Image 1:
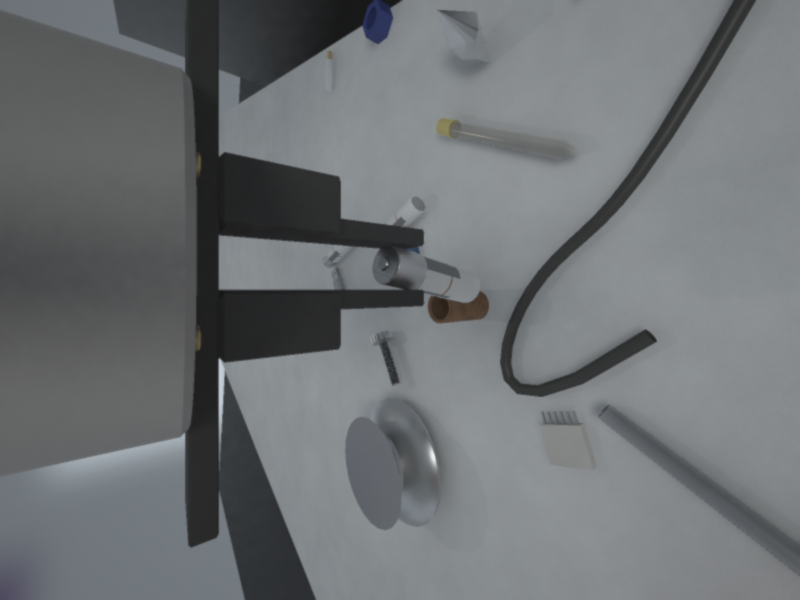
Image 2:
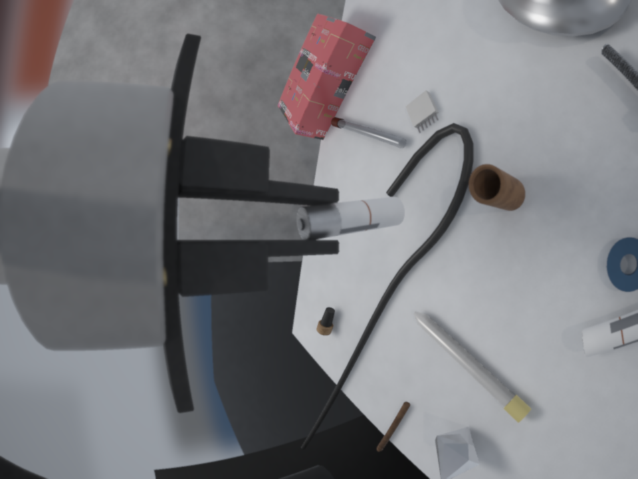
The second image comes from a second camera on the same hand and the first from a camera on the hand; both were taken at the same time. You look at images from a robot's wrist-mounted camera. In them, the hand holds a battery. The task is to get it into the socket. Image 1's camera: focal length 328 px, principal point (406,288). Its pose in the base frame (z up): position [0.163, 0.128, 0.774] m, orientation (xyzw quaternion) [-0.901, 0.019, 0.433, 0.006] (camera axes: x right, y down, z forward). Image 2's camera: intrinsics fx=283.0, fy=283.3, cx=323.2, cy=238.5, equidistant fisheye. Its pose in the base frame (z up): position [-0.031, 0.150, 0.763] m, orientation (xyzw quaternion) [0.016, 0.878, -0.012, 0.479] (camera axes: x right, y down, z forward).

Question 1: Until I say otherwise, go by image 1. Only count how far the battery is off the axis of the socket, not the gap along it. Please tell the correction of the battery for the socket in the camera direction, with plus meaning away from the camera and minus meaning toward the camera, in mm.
+40.7 mm
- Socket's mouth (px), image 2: (485,184)
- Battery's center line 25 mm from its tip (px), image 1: (431,277)
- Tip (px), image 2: (395,211)
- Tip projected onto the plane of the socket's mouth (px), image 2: (421,213)
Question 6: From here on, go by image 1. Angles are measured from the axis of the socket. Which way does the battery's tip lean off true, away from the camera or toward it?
Away
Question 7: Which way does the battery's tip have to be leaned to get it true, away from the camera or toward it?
Toward
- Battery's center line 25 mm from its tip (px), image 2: (353,216)
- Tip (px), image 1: (466,287)
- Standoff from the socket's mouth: 21.3 mm
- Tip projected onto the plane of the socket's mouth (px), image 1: (495,287)
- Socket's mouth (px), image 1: (438,307)
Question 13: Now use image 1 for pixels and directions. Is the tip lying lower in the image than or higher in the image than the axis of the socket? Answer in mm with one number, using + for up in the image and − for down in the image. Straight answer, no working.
9.8
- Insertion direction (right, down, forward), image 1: [0.78, -0.01, 0.62]
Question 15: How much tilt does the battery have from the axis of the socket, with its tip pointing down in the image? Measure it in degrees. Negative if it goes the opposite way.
9
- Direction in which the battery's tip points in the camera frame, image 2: [0.89, -0.16, 0.44]
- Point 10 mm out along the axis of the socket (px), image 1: (426,308)
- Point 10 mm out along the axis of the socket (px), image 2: (476,180)
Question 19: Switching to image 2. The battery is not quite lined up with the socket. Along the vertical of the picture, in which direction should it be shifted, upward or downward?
Upward
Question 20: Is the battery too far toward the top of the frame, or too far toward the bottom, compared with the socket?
Too far toward the bottom
